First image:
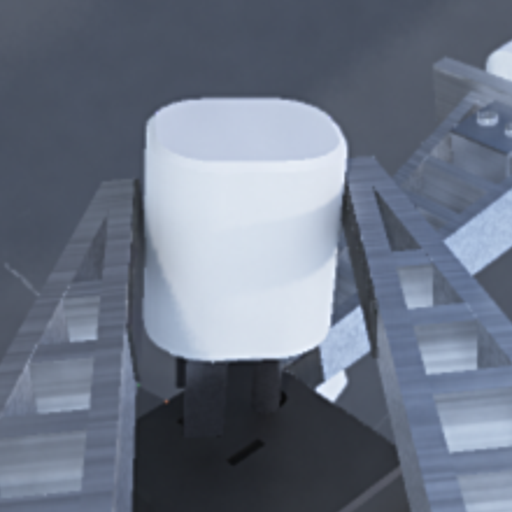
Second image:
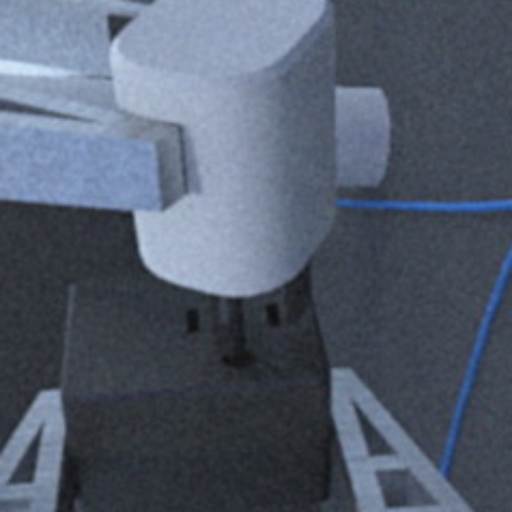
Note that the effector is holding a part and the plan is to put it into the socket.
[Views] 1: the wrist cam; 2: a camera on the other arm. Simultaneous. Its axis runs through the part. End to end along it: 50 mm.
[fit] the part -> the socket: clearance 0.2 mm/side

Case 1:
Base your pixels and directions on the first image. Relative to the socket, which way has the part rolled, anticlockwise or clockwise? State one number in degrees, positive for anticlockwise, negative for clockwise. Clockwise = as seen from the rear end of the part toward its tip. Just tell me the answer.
-32
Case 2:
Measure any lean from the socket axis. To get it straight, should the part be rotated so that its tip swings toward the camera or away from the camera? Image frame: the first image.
Away from the camera
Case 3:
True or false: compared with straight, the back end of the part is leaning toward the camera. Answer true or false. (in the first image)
false
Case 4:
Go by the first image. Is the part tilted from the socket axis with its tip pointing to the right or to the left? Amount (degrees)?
left, 8°
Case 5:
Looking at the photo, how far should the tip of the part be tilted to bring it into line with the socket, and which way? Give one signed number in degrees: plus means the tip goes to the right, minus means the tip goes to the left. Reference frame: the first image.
8°
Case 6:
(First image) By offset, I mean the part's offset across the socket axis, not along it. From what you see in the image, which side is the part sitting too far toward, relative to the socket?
The left
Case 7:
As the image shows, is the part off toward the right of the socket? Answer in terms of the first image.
No
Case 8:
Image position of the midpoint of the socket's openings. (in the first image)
(244, 416)
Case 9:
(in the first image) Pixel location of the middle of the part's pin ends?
(229, 408)
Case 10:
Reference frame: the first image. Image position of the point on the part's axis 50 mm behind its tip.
(246, 131)
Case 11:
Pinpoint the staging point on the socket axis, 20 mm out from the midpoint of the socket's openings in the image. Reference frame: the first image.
(233, 318)
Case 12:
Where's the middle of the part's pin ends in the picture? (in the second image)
(248, 323)
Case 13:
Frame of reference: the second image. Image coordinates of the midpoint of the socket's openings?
(235, 335)
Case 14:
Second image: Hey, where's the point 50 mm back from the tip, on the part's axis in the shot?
(222, 24)
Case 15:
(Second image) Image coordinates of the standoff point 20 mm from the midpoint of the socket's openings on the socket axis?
(229, 220)
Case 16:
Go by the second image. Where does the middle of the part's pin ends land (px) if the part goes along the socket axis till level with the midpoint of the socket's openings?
(248, 330)
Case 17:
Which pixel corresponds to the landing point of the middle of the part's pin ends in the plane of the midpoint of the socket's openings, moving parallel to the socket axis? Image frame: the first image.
(230, 414)
